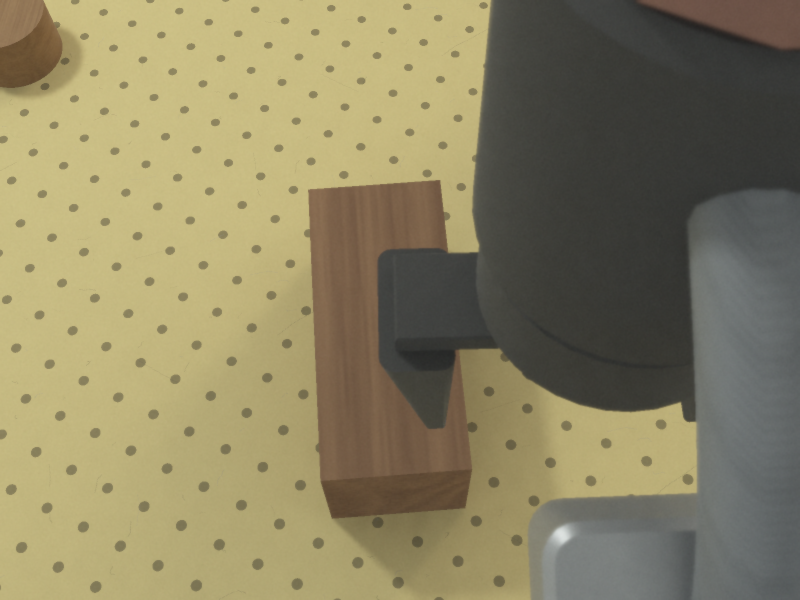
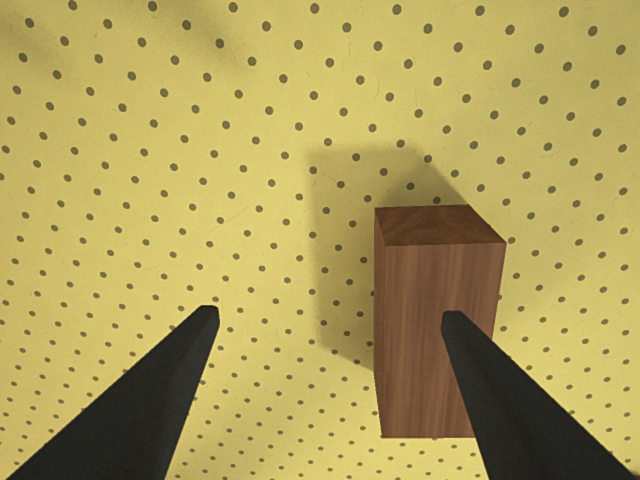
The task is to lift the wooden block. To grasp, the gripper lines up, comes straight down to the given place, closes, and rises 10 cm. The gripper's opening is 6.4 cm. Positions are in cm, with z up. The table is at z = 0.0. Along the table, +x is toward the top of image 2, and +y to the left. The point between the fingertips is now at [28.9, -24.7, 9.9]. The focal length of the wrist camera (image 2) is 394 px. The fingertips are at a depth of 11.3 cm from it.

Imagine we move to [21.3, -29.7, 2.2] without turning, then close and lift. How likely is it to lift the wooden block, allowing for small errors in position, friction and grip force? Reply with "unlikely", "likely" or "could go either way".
likely

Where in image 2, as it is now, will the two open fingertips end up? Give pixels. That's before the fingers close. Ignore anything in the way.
[362, 354] and [482, 357]

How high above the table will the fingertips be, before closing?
2.2 cm

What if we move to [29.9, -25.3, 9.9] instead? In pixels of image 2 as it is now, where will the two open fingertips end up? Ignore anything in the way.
[237, 286] and [468, 291]

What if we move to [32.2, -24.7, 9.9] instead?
[206, 206] and [457, 210]

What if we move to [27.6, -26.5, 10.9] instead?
[278, 377] and [511, 383]

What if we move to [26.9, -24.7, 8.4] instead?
[236, 340] and [423, 345]
